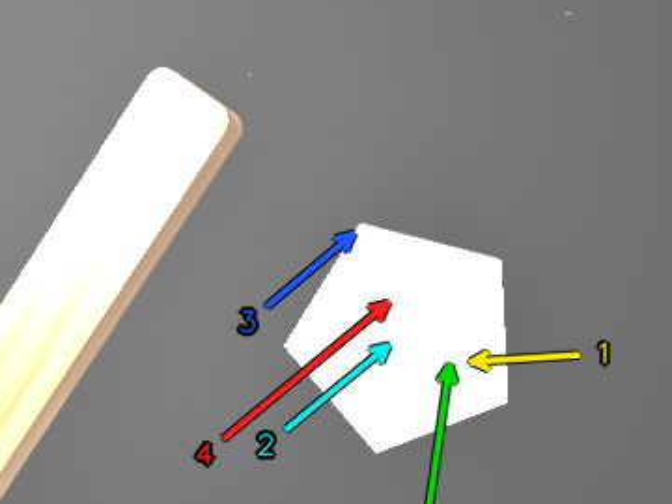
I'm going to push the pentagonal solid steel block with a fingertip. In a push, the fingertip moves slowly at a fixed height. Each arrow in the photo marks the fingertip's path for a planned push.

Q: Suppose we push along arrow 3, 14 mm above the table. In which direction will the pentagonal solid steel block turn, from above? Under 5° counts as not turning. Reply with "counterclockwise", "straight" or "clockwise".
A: clockwise
